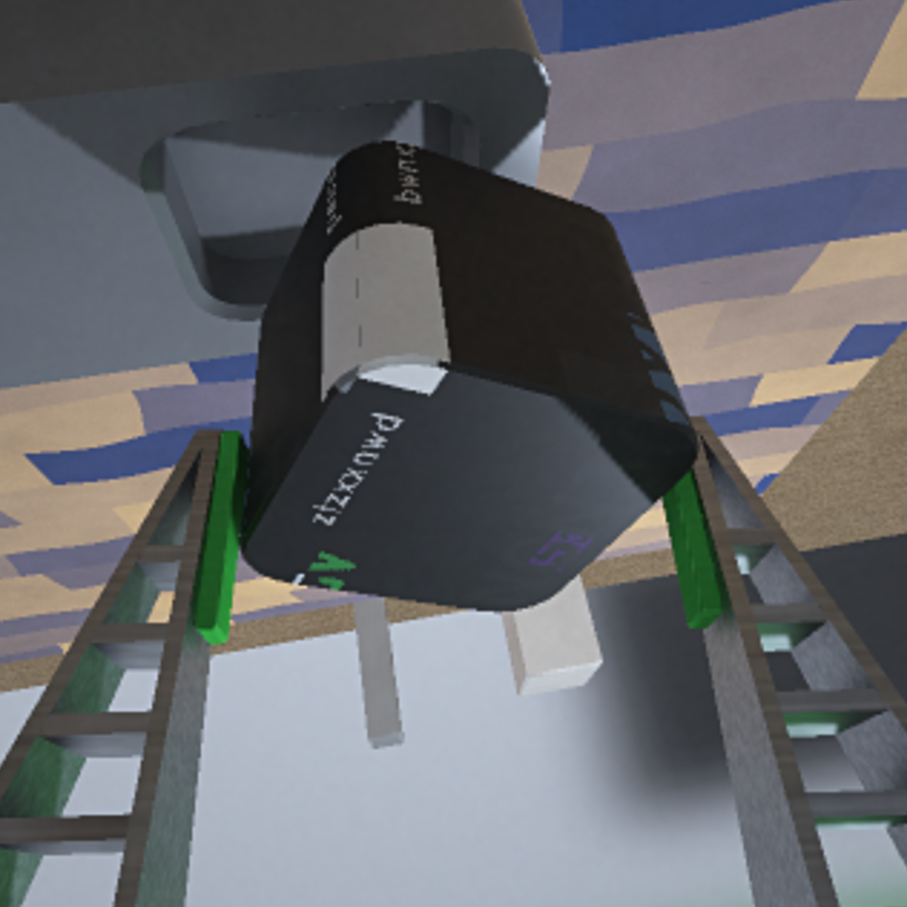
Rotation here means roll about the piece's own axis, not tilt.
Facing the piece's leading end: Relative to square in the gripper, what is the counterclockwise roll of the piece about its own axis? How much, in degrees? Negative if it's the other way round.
26.2
